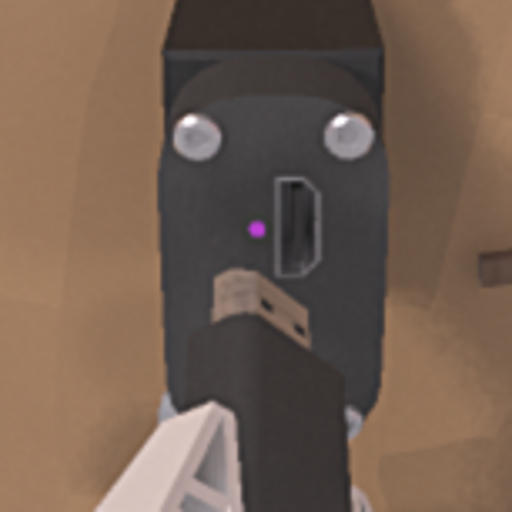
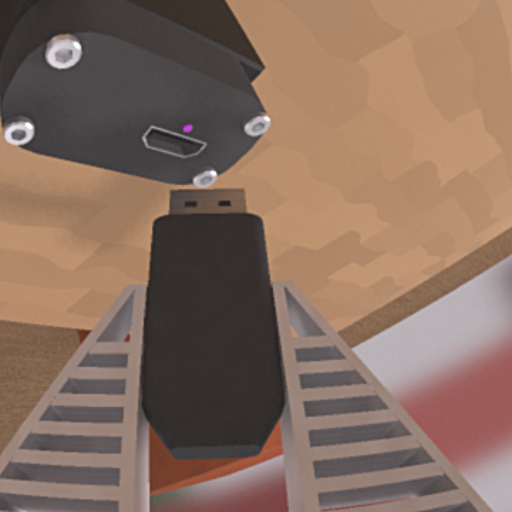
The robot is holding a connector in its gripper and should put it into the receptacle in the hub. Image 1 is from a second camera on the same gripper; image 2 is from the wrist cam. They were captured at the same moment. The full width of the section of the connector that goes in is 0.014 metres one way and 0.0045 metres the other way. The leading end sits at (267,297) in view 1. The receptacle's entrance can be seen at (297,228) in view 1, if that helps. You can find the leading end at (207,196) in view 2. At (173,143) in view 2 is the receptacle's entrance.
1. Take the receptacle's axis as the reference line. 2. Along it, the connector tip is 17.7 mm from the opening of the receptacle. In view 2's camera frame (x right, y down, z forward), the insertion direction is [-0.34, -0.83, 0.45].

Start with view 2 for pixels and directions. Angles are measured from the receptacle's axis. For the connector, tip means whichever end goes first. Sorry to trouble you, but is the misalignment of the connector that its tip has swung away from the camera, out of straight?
Yes

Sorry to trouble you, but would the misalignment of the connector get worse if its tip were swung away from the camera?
Yes

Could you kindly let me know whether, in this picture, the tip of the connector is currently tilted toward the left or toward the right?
The tip is tilted toward the right.

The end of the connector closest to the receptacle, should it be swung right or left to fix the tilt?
It should be swung left.

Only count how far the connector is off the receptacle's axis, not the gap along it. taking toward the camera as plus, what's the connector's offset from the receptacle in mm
+2.5 mm

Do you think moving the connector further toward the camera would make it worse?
Yes

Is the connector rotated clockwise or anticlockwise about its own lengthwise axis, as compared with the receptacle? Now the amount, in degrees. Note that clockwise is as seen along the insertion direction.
Anticlockwise, 37.6°

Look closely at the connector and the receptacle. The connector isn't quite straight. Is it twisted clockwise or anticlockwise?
anticlockwise

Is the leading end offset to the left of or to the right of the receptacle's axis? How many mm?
Right, 2.9 mm
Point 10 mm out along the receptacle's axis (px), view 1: (299,265)
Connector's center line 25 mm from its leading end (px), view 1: (268,476)
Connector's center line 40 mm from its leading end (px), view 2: (213,392)
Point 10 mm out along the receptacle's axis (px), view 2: (185,178)
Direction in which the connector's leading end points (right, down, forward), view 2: [-0.08, -0.75, 0.66]
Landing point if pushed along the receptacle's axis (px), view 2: (183,131)
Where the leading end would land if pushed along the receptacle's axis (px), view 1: (268,228)
